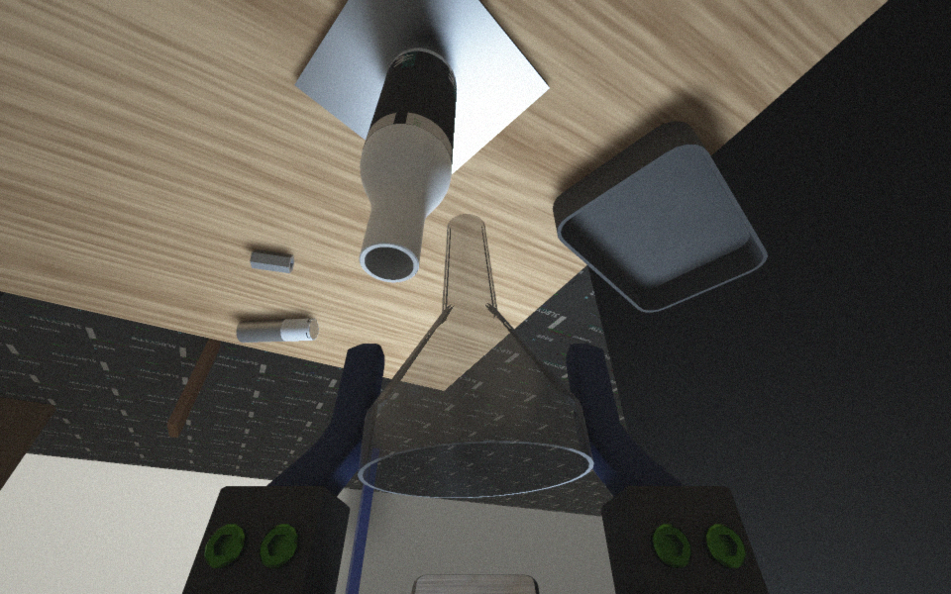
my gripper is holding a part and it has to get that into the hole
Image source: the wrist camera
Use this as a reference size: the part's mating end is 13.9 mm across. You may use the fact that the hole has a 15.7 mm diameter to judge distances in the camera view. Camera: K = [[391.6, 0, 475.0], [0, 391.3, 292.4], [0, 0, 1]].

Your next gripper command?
Tilt the part's rear end 3° left, pivoting on its tip. Shift the part 21.9 mm left and 20.0 mm farther from the camera. Then push it straight in.
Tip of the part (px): [466, 228]
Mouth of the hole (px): [389, 264]
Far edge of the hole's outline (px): [389, 279]
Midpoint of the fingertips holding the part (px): [475, 351]
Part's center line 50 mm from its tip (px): [473, 391]
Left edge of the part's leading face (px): [447, 226]
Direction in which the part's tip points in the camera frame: [-0.04, -0.80, 0.60]
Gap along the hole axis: 0.4 mm
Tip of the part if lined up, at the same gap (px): [389, 265]
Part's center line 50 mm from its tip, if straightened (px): [462, 389]
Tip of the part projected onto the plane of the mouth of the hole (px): [466, 227]
